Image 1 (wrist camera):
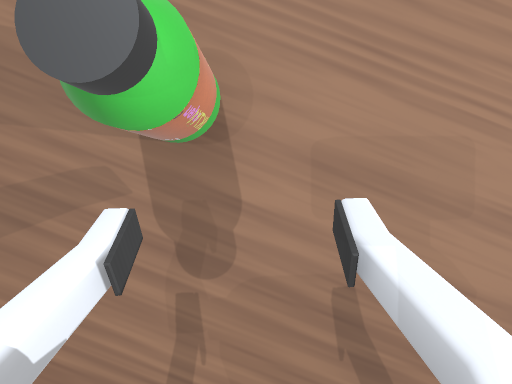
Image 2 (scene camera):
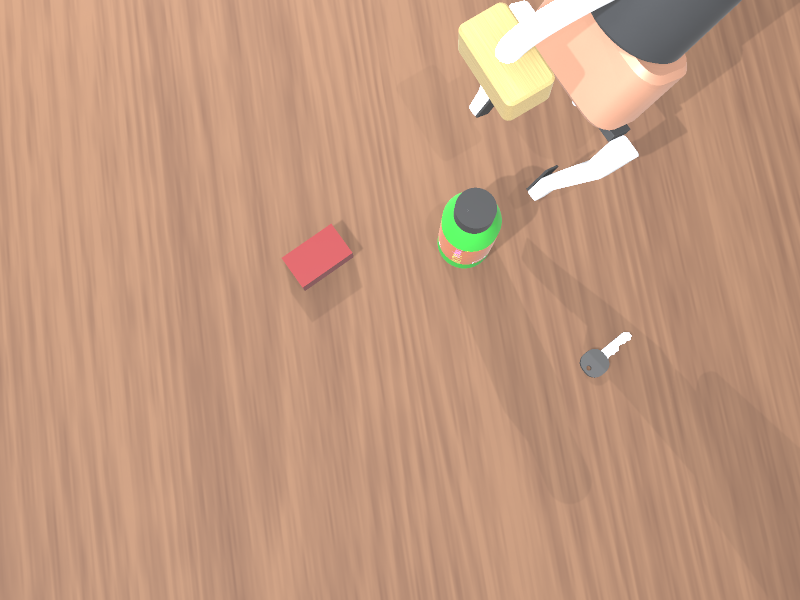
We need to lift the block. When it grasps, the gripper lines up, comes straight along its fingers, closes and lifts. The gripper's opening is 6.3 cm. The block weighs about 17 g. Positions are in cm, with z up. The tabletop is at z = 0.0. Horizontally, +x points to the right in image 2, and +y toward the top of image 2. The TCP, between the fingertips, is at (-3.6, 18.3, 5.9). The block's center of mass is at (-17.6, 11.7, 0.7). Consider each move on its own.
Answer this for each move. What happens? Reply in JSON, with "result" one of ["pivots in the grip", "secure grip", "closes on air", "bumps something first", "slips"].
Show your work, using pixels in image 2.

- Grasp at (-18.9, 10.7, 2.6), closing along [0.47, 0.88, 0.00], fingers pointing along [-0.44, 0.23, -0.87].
Open fingertips: (276, 300) and (318, 227)
Their height above the table: 2.6 cm
Way in: clear.
Between the pads: nothing. They close 1.0 cm short of it.
Answer: {"result": "closes on air"}

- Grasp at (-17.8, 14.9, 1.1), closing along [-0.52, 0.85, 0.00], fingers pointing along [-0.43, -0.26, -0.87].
Open fingertips: (295, 181) and (336, 248)
Their height above the table: 1.1 cm
Way in: a finger hits the block at (352, 252).
Answer: {"result": "bumps something first"}

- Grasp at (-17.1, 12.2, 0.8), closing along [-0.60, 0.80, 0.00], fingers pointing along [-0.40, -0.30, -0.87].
Open fingertips: (300, 218) and (348, 282)
Their height above the table: 0.8 cm
Way in: clear.
The fingers overlap it by 1.1 cm from their tips.
Width at the pads: 2.7 cm
Once gripped, the pads press on it head-on.
Weight: about 17 g
Center of mass: (318, 257)
The pads can hold that.
Answer: {"result": "secure grip"}

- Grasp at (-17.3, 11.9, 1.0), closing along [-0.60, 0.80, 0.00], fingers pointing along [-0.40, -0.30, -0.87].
Open fingertips: (298, 222) and (346, 286)
Their height above the table: 1.0 cm
Way in: clear.
The fingers overlap it by 0.9 cm from their tips.
Width at the pads: 2.8 cm
Once gripped, the pads press on it head-on.
Weight: about 17 g
Center of mass: (318, 257)
The pads can hold that.
Answer: {"result": "secure grip"}

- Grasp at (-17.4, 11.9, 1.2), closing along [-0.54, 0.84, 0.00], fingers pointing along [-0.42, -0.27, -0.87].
Open fingertips: (299, 219) and (342, 287)
Their height above the table: 1.2 cm
Way in: clear.
The fingers overlap it by 0.7 cm from their tips.
Width at the pads: 2.8 cm
Once gripped, the pads press on it head-on.
Weight: about 17 g
Center of mass: (318, 257)
The pads can hold that.
Answer: {"result": "secure grip"}

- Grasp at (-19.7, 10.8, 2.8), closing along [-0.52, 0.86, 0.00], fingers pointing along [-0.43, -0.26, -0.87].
Open fingertips: (266, 226) and (308, 297)
Their height above the table: 2.8 cm
Way in: clear.
Between the pads: nothing. They close 1.1 cm short of it.
Answer: {"result": "closes on air"}

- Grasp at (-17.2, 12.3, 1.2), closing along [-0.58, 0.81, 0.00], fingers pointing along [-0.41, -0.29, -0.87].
Open fingertips: (299, 215) and (346, 280)
Their height above the table: 1.2 cm
Way in: clear.
The fingers overlap it by 0.6 cm from their tips.
Width at the pads: 2.8 cm
Once gripped, the pads press on it head-on.
Weight: about 17 g
Center of mass: (318, 257)
The pads can hold that.
Answer: {"result": "secure grip"}

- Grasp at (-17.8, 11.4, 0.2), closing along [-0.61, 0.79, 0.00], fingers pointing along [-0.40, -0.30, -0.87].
Open fingertips: (292, 230) and (339, 293)
Their height above the table: 0.2 cm
Way in: a finger hits the table at (352, 299).
Answer: {"result": "bumps something first"}
